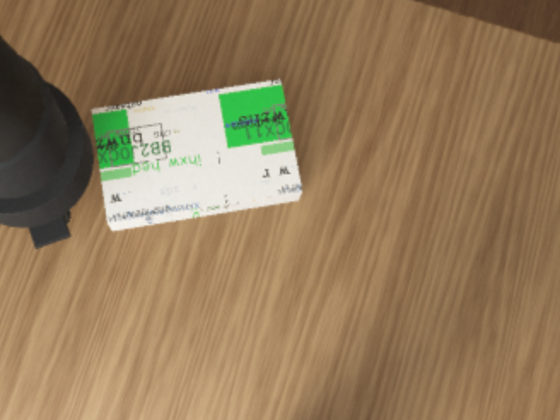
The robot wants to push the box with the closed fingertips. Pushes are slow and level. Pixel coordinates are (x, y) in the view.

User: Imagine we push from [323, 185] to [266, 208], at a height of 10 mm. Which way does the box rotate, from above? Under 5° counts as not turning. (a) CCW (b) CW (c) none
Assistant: b
